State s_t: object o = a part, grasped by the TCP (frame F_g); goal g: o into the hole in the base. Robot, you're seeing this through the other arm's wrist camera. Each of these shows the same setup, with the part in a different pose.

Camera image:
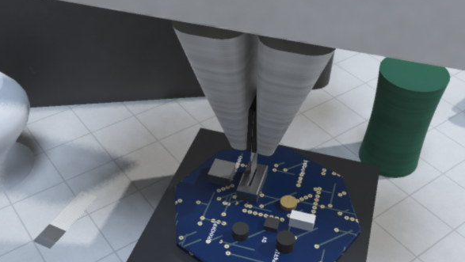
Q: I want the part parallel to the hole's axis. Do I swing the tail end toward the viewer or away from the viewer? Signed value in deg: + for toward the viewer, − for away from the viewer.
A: 0

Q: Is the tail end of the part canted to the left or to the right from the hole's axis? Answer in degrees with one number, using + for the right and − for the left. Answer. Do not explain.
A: 0

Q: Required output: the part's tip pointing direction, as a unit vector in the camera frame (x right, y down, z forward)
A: [-0.02, 0.71, 0.70]

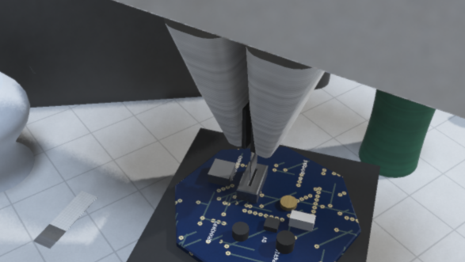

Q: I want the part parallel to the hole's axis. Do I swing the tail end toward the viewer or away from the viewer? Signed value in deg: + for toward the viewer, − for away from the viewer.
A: 0

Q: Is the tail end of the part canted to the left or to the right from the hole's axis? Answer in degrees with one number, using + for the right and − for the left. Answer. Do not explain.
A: 0

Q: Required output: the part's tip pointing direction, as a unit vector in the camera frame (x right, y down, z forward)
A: [-0.02, 0.72, 0.70]

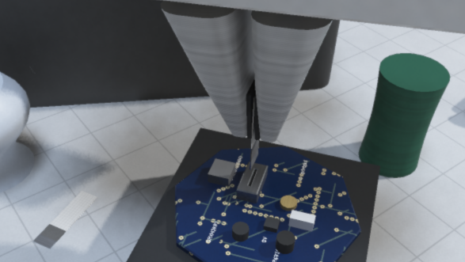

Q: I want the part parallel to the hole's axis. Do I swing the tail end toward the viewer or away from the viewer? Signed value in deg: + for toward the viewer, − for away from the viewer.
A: 0

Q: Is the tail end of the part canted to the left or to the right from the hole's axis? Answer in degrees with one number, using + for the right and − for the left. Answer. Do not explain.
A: 0

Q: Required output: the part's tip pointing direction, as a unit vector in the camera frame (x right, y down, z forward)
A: [-0.02, 0.71, 0.70]

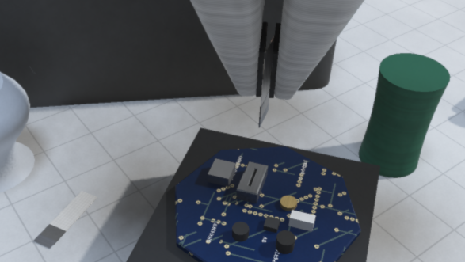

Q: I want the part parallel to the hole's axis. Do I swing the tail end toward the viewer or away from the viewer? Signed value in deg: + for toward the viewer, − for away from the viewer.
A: -9

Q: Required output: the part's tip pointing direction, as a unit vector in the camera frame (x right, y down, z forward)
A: [-0.02, 0.59, 0.81]

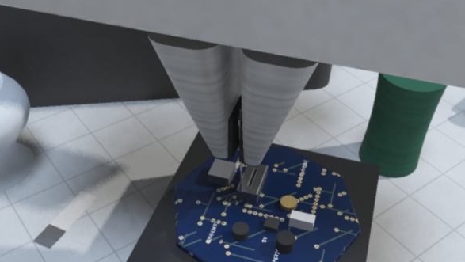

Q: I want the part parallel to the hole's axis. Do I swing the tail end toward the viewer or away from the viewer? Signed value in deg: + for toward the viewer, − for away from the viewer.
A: +2

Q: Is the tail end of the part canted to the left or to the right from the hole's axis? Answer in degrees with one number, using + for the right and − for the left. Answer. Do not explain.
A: -3

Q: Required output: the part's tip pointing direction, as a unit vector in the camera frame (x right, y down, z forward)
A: [0.02, 0.74, 0.67]
